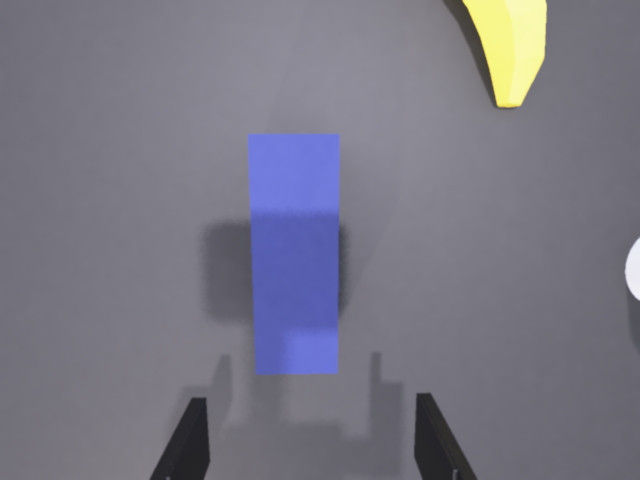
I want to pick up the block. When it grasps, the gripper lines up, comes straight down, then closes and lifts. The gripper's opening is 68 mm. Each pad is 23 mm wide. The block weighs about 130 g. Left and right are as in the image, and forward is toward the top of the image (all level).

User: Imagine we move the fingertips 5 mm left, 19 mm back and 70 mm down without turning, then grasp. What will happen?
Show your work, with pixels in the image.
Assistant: Open fingertips: (236, 372) and (367, 370)
Their height above the table: 11 mm
Way in: clear.
Between the pads: nothing. They close 3 mm to the side of it.
Answer: The fingers miss it, and close on air.

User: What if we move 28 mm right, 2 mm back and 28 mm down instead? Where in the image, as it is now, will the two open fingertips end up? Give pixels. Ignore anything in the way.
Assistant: (297, 386) and (465, 383)

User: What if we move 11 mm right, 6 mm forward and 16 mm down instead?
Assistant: (249, 384) and (433, 380)

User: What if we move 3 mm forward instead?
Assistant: (208, 421) and (415, 416)

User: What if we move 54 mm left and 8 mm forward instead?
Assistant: (37, 408) and (251, 404)

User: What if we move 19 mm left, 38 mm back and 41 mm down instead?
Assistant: (194, 445) and (346, 441)

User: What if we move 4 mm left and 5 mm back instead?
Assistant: (196, 443) and (401, 438)

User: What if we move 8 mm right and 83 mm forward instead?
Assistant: (220, 171) and (453, 169)
